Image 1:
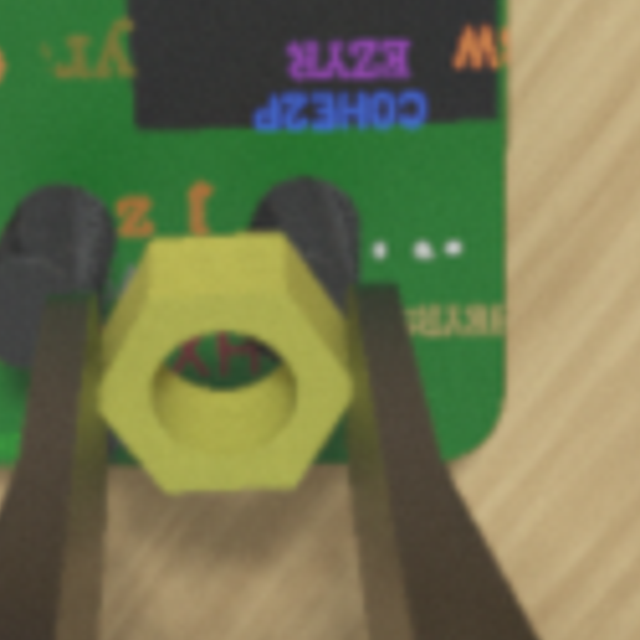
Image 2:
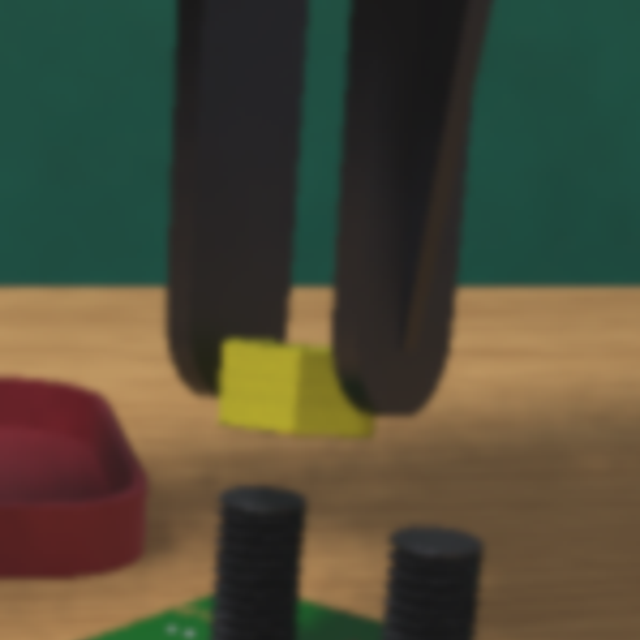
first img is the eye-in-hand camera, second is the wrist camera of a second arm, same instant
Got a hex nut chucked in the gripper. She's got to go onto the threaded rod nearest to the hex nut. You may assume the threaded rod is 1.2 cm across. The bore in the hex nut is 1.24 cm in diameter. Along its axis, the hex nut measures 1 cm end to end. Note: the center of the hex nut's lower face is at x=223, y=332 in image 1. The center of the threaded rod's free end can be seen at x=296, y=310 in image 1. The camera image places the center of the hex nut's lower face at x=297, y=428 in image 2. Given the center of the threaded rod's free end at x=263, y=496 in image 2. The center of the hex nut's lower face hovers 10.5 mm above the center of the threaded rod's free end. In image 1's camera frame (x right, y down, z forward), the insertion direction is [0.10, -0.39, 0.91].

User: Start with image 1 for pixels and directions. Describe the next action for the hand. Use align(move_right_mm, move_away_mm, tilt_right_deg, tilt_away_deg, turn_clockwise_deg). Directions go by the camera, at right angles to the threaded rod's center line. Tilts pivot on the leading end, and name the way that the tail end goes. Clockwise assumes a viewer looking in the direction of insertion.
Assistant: align(6.3, 1.2, -5, -7, 0)
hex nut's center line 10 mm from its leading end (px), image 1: x=223, y=393
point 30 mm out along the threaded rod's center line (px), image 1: x=281, y=456
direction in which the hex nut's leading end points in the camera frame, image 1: [0.02, -0.51, 0.86]
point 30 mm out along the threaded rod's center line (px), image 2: x=279, y=266
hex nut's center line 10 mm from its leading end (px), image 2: x=304, y=349
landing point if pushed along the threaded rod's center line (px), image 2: x=291, y=508
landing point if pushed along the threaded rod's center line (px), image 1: x=232, y=288
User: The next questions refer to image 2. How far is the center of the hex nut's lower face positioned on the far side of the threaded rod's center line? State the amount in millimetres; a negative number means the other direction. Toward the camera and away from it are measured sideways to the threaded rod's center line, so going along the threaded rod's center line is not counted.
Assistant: -5
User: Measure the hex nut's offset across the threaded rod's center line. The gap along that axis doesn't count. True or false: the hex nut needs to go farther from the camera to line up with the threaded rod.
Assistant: True
